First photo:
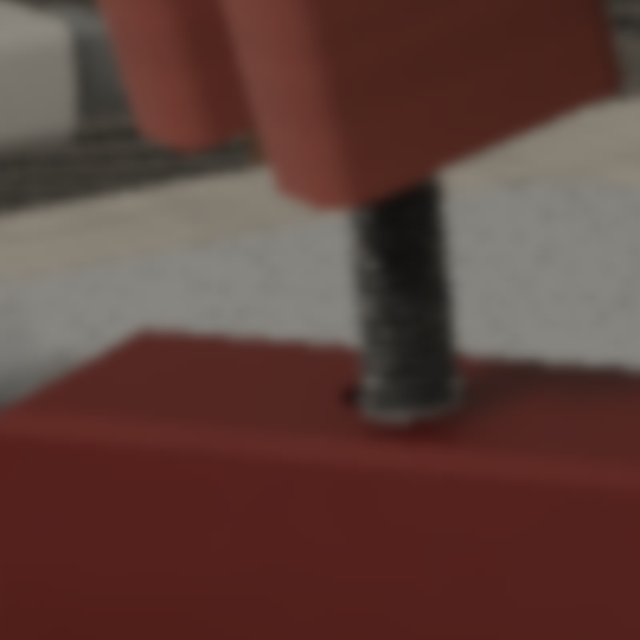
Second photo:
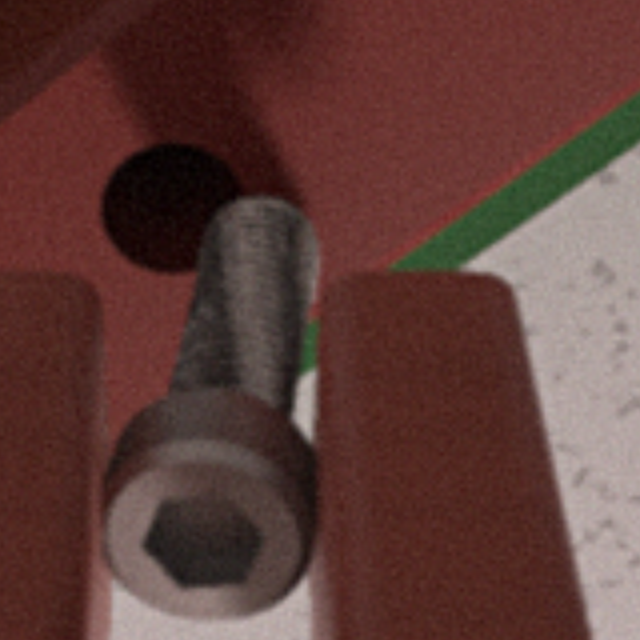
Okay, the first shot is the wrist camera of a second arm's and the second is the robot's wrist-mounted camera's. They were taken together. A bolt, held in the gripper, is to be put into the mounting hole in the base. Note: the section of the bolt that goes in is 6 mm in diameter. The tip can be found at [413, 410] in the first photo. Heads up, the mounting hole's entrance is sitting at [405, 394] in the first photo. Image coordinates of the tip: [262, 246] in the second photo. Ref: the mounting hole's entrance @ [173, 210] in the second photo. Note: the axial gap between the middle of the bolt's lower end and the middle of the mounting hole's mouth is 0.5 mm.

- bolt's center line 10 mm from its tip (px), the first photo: [398, 236]
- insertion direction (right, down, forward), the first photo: [0.01, 0.97, 0.24]
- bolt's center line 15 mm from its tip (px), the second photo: [231, 400]
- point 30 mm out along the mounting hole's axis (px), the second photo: [163, 553]
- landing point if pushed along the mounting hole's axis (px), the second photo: [262, 242]
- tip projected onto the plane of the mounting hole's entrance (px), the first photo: [413, 418]

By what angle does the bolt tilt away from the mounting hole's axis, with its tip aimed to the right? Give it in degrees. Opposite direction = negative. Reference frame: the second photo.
7

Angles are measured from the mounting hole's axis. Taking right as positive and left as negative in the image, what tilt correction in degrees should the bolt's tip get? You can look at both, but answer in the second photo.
-7°

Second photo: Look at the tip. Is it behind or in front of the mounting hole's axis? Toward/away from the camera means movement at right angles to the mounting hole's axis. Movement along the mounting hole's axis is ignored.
behind

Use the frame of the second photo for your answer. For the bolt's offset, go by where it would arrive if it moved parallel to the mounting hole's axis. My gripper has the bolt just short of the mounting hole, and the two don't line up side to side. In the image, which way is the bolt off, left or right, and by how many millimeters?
Right, 4.5 mm

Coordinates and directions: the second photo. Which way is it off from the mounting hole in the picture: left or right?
Right
